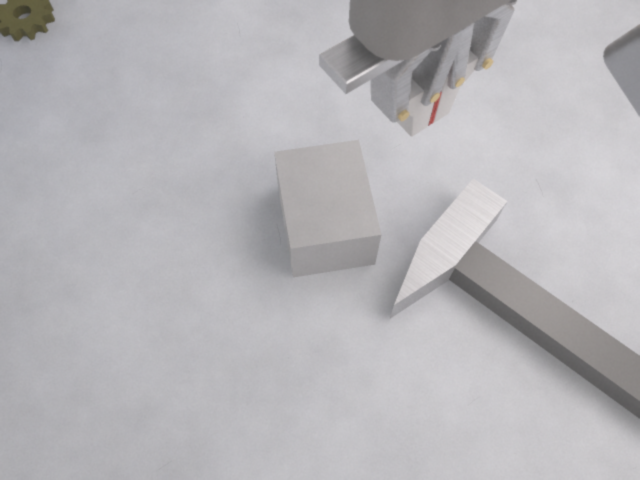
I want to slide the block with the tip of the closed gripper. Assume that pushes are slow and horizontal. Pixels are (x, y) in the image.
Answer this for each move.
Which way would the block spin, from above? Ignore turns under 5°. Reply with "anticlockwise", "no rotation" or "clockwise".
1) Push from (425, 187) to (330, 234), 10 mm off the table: clockwise
